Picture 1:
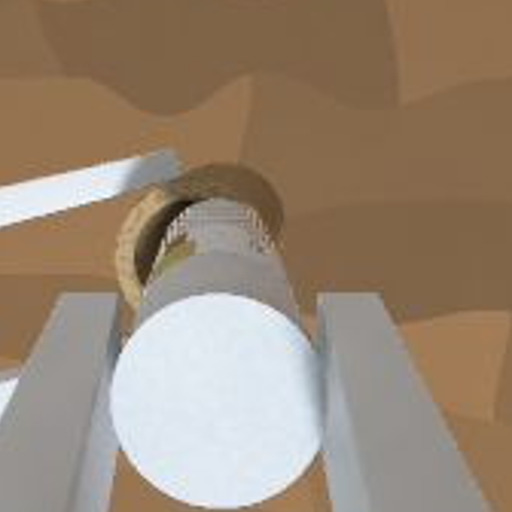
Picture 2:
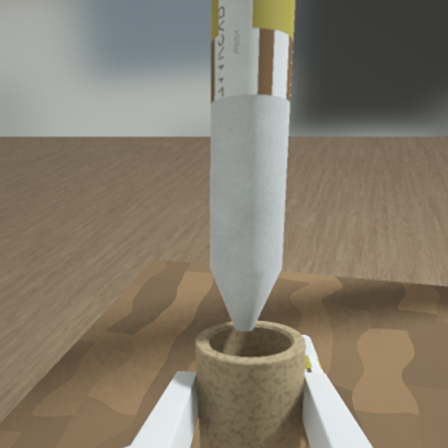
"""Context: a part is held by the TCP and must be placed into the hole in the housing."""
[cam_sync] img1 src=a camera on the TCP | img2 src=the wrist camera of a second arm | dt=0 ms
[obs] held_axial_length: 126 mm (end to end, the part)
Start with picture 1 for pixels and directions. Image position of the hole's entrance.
(192, 258)
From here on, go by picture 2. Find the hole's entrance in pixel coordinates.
(249, 338)
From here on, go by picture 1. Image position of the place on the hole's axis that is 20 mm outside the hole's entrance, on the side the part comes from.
(179, 272)
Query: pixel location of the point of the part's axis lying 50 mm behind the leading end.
(217, 281)
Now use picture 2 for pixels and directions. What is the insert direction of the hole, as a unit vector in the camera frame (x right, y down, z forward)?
[0.03, 0.94, 0.35]
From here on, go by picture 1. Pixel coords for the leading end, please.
(217, 243)
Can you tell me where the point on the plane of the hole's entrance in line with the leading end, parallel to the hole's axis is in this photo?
(217, 243)
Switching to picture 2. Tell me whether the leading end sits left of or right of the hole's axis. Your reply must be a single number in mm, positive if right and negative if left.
-1.8
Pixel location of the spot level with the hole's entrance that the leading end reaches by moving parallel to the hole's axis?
(243, 331)
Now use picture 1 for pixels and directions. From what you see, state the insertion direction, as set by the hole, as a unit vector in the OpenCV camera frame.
[0.19, -0.05, 0.98]
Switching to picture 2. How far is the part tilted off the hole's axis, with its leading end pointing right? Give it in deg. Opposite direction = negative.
-2
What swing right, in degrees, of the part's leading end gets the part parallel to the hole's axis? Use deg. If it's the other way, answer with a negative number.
2
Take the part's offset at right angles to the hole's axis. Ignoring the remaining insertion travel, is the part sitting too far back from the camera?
Yes.
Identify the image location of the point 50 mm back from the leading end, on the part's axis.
(248, 157)
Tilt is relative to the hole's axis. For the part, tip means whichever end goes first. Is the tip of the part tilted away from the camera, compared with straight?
No
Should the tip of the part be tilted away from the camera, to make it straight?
Yes
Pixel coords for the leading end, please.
(243, 329)
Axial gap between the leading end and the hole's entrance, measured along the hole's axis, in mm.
0.8 mm
